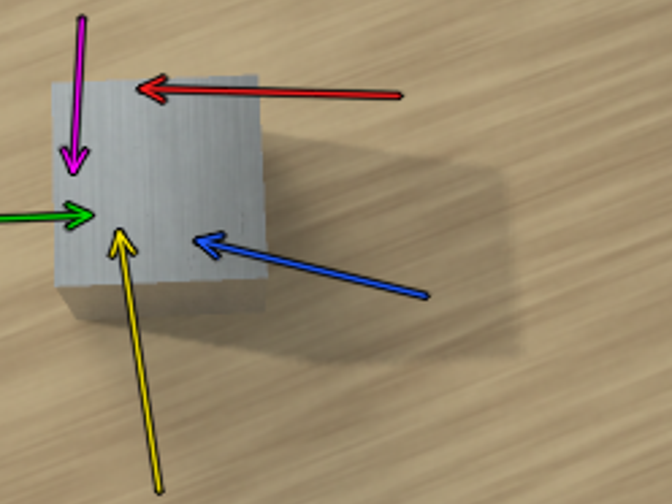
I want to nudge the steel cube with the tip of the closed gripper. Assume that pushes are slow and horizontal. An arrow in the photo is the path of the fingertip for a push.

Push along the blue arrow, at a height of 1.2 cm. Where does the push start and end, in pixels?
From [425, 295] to [198, 240]

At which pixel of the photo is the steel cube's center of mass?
[163, 202]

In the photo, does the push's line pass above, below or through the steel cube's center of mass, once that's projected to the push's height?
Below it

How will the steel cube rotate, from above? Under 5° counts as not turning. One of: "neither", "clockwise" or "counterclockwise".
clockwise
